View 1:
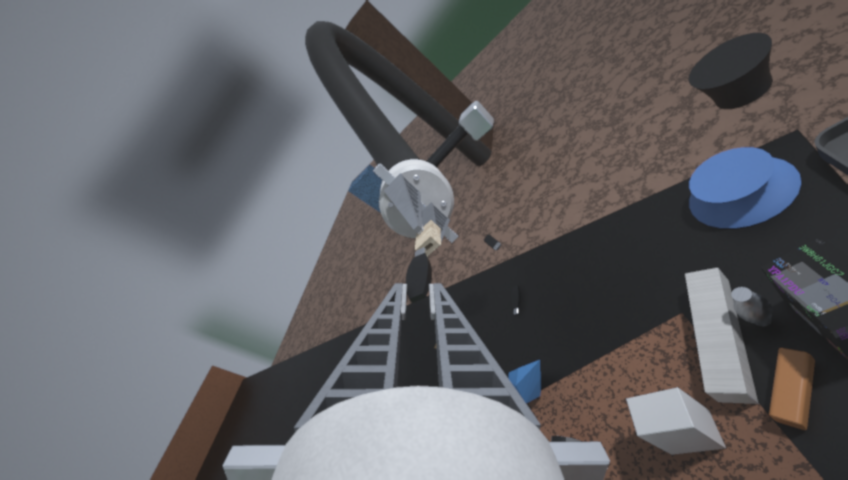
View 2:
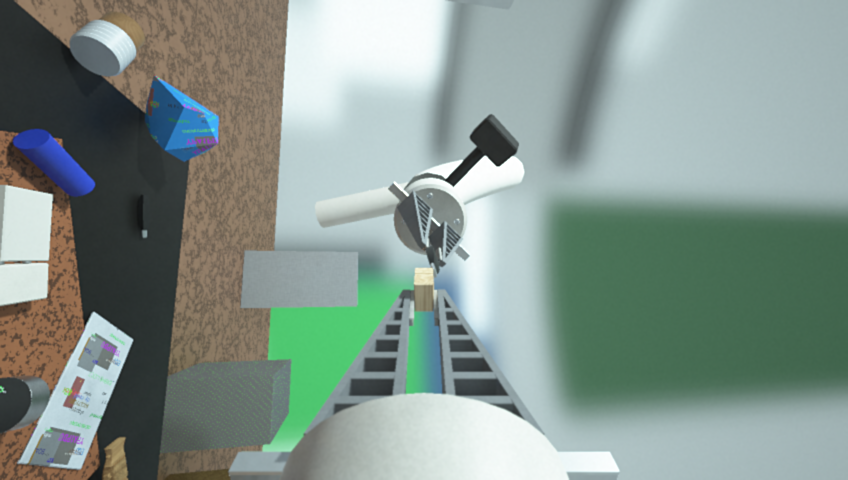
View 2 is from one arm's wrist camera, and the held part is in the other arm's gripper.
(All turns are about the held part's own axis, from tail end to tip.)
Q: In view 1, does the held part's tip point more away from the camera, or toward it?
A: away
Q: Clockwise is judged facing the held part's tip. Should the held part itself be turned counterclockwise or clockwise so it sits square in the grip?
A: counterclockwise
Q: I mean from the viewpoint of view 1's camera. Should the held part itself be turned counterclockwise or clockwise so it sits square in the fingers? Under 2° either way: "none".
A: clockwise
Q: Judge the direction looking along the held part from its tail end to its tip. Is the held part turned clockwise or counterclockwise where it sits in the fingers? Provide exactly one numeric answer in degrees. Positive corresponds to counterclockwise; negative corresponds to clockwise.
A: 28
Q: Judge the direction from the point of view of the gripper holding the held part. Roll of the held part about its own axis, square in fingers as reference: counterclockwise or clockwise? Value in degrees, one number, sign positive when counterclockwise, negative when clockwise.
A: 28
